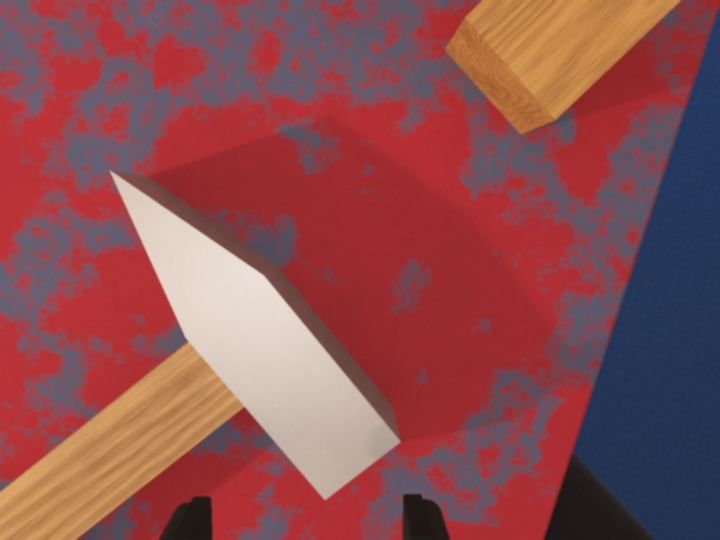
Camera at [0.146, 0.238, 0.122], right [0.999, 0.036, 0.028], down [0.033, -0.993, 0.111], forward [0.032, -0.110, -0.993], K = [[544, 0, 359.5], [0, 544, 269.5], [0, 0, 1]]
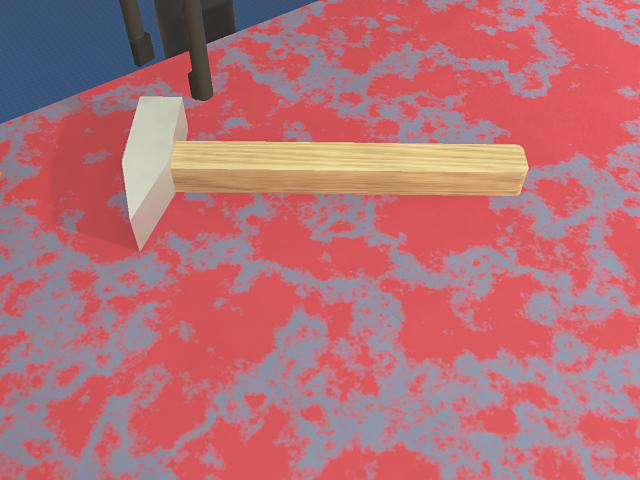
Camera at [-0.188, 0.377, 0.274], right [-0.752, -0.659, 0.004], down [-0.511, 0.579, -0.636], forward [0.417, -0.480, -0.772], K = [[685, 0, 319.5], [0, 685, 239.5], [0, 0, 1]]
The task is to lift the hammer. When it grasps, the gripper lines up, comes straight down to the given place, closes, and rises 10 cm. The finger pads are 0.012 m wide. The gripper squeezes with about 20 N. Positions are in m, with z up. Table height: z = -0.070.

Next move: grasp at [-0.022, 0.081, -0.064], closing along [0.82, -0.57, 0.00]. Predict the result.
It swings in the fingers, since they grip too far from its center of mass.
